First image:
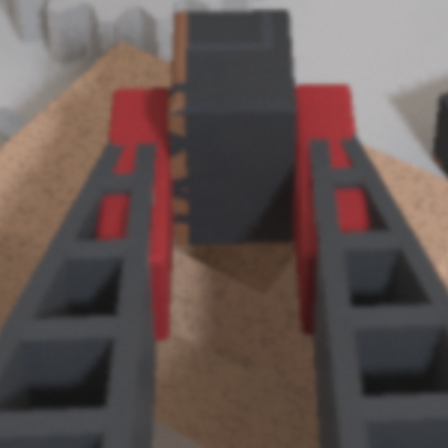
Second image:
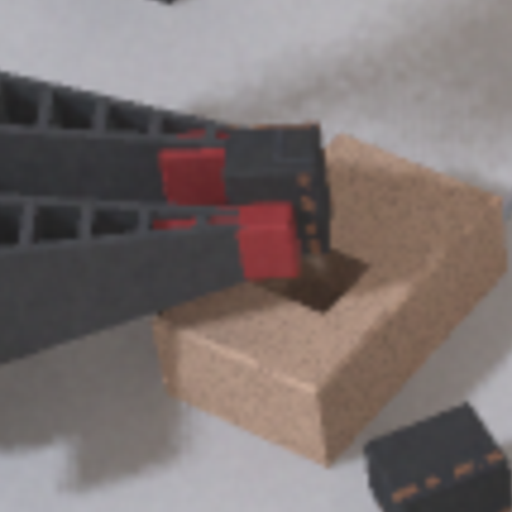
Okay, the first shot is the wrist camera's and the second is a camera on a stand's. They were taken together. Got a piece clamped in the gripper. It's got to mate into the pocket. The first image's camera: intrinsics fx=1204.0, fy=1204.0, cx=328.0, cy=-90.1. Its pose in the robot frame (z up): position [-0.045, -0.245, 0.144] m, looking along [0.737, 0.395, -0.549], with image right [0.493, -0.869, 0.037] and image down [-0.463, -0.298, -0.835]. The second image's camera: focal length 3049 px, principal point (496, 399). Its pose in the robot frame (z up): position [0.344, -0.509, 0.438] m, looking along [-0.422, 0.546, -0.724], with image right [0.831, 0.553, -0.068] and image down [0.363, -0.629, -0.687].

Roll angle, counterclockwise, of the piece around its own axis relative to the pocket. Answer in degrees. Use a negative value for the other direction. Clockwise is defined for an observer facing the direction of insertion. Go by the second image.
34
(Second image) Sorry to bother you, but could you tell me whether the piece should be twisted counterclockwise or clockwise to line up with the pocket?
Clockwise
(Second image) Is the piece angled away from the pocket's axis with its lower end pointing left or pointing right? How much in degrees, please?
0 degrees
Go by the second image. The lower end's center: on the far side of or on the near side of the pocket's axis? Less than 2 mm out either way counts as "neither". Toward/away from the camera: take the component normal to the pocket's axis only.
far side
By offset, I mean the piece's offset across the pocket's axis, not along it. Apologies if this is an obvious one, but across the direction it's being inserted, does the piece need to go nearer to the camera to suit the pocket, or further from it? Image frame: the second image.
nearer
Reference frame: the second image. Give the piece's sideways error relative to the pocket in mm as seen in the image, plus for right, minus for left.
-3.2 mm
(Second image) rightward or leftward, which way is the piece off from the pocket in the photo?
leftward
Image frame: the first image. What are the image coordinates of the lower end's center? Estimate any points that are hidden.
(233, 193)
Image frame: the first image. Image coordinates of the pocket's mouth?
(252, 217)
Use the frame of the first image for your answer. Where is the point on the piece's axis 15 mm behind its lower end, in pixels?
(232, 105)
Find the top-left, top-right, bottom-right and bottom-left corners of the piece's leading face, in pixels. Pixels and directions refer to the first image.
(185, 148), (280, 146), (285, 242), (182, 245)
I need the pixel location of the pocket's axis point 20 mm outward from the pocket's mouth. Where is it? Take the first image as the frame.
(253, 105)
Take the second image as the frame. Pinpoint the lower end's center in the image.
(285, 234)
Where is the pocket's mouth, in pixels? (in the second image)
(308, 272)
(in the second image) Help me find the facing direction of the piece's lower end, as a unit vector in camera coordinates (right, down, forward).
[0.07, 0.69, 0.72]
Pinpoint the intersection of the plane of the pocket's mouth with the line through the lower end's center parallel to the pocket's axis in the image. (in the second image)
(290, 264)
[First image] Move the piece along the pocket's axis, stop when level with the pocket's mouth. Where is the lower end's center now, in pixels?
(234, 238)
